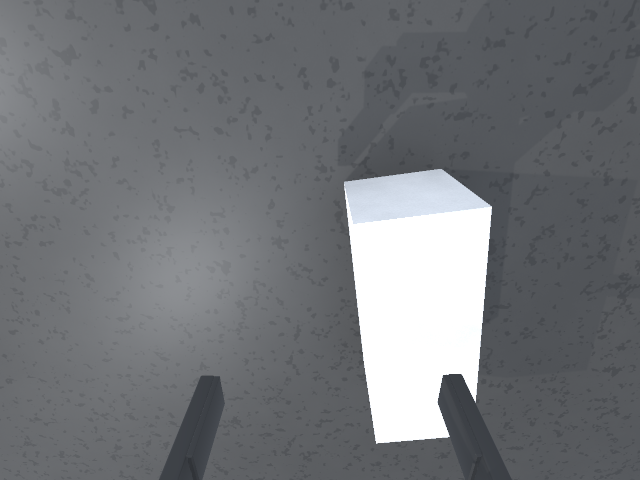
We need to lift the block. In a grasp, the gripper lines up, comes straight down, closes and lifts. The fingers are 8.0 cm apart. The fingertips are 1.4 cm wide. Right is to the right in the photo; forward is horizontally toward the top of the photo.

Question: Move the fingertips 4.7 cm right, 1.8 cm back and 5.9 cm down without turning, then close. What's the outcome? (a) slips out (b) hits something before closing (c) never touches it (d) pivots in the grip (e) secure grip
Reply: e

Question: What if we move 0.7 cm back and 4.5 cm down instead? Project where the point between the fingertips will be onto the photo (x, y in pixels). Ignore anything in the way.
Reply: (328, 323)

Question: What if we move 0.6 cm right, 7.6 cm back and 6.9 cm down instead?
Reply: (335, 384)
